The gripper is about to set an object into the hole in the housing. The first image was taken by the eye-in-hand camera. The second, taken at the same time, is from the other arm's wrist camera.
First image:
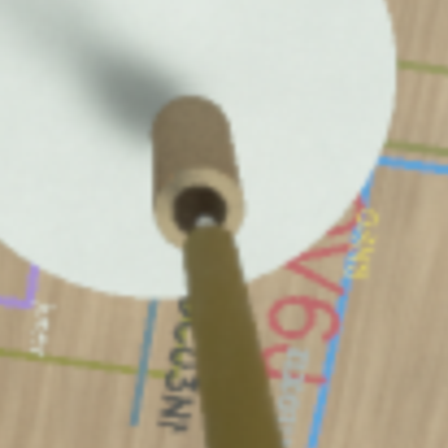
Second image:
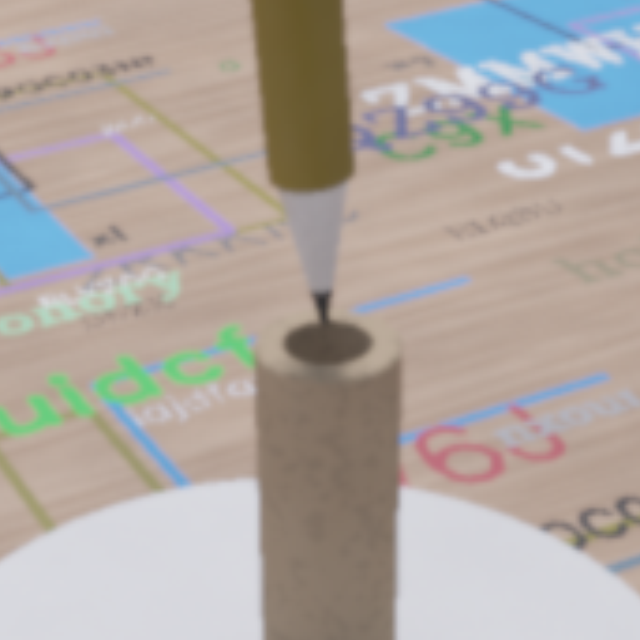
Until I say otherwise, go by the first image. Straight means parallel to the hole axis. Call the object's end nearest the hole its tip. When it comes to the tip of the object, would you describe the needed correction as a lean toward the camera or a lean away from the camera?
Toward
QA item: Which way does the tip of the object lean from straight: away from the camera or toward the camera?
The tip leans 4° away from the camera.
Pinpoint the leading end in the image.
[203, 216]
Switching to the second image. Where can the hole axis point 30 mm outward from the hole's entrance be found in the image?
[326, 100]
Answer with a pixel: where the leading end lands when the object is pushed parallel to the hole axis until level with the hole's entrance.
[324, 340]
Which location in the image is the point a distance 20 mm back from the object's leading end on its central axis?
[310, 166]
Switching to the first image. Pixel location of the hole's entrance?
[199, 211]
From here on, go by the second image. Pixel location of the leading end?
[324, 321]
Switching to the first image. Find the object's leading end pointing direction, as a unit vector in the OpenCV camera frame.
[0.02, -0.22, 0.97]
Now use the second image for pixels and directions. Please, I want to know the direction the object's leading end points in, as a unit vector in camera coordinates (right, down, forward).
[0.15, 0.83, 0.53]
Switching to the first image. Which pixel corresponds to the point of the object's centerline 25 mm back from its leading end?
[211, 262]
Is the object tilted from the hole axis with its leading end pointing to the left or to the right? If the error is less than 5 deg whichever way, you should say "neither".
neither
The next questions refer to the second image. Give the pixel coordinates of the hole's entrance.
[327, 342]
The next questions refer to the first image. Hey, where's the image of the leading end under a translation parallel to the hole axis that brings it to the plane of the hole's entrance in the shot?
[202, 211]
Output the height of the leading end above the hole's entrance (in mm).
2.5
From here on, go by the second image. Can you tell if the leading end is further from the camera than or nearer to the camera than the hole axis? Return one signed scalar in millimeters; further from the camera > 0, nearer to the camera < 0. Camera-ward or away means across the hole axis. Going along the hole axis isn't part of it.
0.6
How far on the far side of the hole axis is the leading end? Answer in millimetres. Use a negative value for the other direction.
0.6
